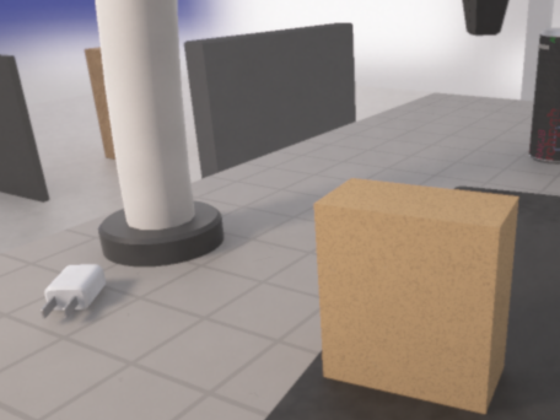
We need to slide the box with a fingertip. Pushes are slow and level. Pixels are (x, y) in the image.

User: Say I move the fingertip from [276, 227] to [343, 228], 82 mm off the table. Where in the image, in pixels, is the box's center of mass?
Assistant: [415, 291]

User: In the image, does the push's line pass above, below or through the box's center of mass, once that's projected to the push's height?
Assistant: Through it

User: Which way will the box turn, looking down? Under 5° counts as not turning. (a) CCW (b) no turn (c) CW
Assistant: b
